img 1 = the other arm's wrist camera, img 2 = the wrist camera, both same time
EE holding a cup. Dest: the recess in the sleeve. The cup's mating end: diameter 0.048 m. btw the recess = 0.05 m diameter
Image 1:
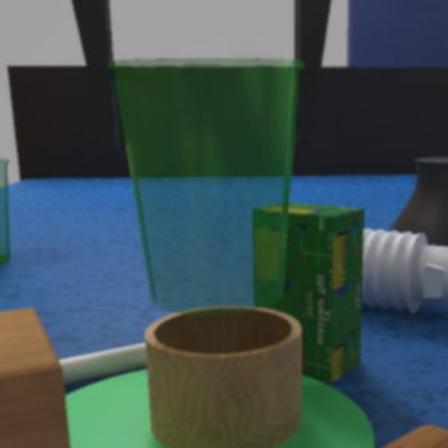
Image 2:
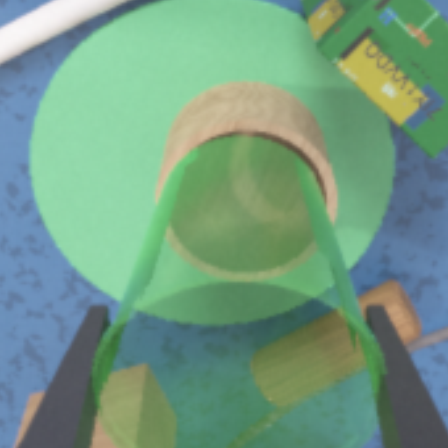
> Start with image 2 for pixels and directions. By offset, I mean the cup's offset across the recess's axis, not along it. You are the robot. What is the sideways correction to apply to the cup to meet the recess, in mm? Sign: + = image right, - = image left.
+1.6 mm
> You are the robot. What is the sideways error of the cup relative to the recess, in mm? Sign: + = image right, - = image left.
-1.6 mm
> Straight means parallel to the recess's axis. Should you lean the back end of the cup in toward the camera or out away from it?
toward
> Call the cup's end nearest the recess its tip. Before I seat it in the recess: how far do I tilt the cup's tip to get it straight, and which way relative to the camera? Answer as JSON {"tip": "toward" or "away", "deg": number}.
{"tip": "away", "deg": 2}
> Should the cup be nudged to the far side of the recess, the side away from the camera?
Yes
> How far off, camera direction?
4.7 mm too close to the camera.
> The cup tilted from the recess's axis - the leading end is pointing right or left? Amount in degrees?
right, 1°
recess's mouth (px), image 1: (223,328)
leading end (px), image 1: (217,293)
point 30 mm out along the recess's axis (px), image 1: (221,248)
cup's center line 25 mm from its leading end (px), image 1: (214,226)
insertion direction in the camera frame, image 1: [0.00, 0.97, 0.26]
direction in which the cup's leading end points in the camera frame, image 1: [0.01, 0.96, 0.30]
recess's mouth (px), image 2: (246,204)
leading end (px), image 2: (241,210)
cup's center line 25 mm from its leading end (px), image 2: (240,256)
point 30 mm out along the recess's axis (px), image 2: (247,255)
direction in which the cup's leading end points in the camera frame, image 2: [0.01, -0.58, 0.81]
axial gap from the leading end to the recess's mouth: 12.1 mm
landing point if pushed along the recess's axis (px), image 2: (240,191)
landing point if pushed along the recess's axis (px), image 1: (218,324)
